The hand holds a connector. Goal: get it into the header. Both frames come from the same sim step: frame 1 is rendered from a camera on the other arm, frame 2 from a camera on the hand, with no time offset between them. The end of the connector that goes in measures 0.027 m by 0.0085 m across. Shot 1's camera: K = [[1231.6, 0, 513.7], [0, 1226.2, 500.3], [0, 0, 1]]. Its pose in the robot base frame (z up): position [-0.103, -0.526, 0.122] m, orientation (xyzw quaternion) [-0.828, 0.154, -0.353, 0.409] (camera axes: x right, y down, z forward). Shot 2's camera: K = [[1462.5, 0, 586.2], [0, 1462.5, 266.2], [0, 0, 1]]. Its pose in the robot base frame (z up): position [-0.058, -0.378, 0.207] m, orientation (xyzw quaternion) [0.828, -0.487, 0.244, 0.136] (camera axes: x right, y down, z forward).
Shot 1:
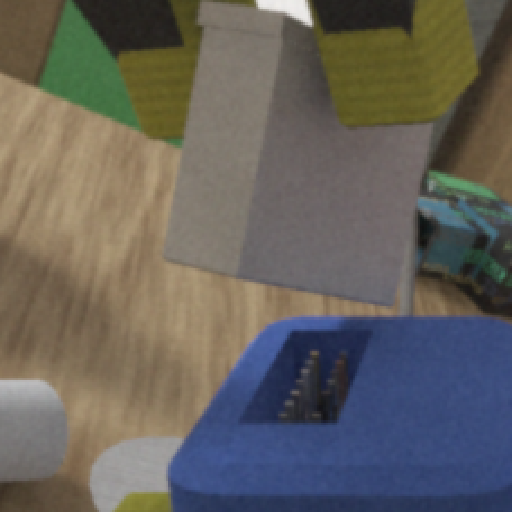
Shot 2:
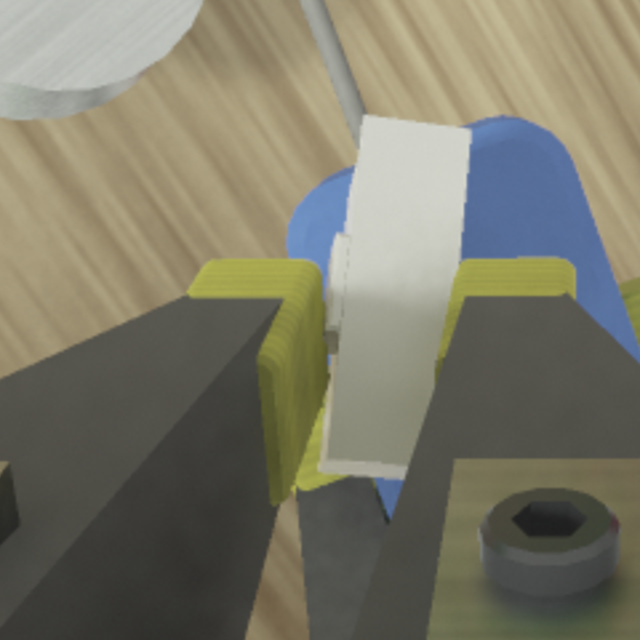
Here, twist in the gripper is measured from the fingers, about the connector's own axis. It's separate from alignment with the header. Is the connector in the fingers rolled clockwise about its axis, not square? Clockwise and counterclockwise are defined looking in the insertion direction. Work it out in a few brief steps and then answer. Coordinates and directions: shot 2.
Across its leading end, its midline runs from [333, 330] to [422, 340]
Square in the fingers, that would run from [333, 334] to [422, 336]
So it's rolled about 4° clockwise
So: yes
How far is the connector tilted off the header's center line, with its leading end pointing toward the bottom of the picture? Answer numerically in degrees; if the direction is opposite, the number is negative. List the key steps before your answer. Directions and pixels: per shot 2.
Leading end at [378, 335]
20 mm back along its center line: [398, 294]
If it were straight, that would be at [369, 376]
The difference has a component of 79.0 px toward the top of the picture
At about 11.91 px/mm, that's 79.0 / 11.91 = 6.6 mm
Its tail end leans asin(6.6 / 20) = 19° that way, so its leading end points toward the bottom of the picture
So: 19
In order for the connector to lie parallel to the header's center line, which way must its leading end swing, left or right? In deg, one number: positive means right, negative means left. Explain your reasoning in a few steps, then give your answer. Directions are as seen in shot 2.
Leading end at [378, 335]
20 mm back along its center line: [398, 294]
If it were straight, that would be at [369, 376]
The difference has a component of 29.9 px right
At about 12.19 px/mm, that's 29.9 / 12.19 = 2.5 mm
Its tail end leans asin(2.5 / 20) = 7° that way, so its leading end points left
So: 7
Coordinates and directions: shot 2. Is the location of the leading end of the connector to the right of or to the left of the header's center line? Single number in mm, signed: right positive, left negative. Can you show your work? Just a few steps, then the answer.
Leading end at [378, 335], header at [426, 365]
Gap along the axis ≈ 7.0 mm
Pushed straight in, it lands at [380, 323]
Its miss has a component of 44.8 px left
Scale that way ≈ 9.97 px/mm
Offset = 44.8 / 9.97 = 4.5 mm
So: -4.5
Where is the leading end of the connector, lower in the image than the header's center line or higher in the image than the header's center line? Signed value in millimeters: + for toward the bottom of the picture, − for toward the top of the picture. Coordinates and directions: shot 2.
-4.3
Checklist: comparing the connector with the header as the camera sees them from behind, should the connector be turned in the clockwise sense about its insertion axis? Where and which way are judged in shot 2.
No
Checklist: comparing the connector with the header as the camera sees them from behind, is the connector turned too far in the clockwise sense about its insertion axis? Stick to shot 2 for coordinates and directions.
Yes
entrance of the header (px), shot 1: [311, 372]
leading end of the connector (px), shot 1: [287, 286]
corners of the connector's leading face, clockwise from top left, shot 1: [161, 260], [328, 292], [393, 308], [235, 279]
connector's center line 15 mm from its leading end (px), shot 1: [318, 133]
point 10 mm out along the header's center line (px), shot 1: [304, 270]
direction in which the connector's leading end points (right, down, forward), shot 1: [-0.23, 0.96, 0.16]
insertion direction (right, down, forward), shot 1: [0.00, 0.90, 0.43]
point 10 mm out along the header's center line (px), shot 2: [425, 385]
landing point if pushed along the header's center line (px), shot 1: [293, 353]
